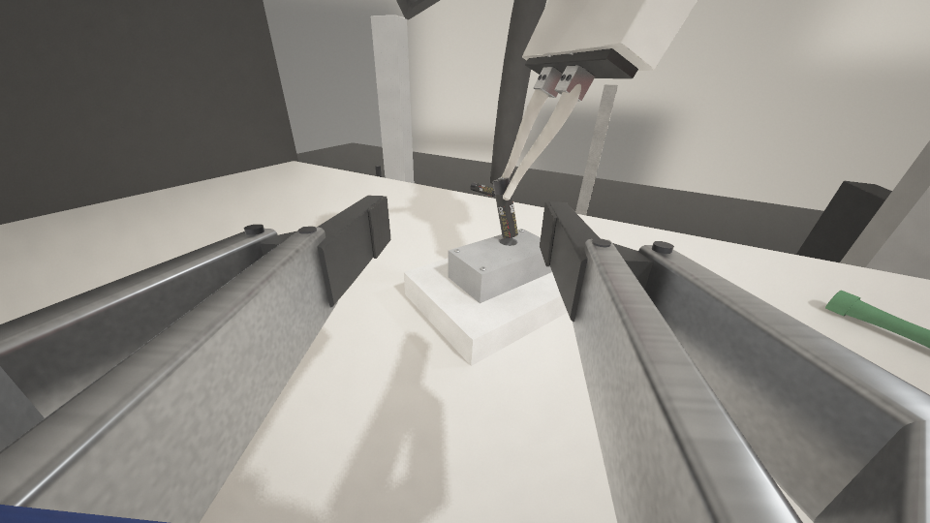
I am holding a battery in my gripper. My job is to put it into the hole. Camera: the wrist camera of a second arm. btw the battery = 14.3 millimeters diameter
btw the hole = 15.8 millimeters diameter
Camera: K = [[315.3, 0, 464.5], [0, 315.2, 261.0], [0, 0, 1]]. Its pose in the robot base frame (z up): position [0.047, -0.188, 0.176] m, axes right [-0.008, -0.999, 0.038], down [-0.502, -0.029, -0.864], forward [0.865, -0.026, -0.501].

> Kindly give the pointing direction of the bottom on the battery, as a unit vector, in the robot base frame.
[-0.18, -0.24, -0.95]
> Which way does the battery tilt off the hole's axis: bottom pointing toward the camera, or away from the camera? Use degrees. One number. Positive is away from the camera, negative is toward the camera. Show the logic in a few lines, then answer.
If it were straight, the battery would be seen about 65° from end-on
It's seen about 74° from end-on
Its back end leans 74 - 65 = 9° away from the camera, so its bottom points toward the camera
=> -9
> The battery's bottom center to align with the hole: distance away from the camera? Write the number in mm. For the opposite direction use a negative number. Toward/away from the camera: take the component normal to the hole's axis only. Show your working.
Bottom at (510,235), hole at (508,241)
Gap along the axis ≈ 4.5 mm
Pushed straight in, it lands at (509,240)
Its miss has a component of 1.1 px away from the camera
Scale that way ≈ 0.49 px/mm
Offset = 1.1 / 0.49 = 2.2 mm
=> -2.2
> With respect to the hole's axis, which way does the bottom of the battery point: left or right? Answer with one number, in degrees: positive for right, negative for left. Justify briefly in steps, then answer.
Bottom at (510,235)
50 mm back along its center line: (500,179)
If it were straight, that would be at (517,180)
The difference has a component of 16.3 px left
At about 1.22 px/mm, that's 16.3 / 1.22 = 13.4 mm
Its back end leans asin(13.4 / 50) = 16° that way, so its bottom points right
=> 16
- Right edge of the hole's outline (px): (516,242)
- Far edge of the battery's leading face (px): (510,233)
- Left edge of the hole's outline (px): (499,240)
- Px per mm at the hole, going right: 1.1
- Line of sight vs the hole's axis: 64°
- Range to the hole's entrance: 28.5 cm
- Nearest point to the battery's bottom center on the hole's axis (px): (508,236)
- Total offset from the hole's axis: 2.6 mm
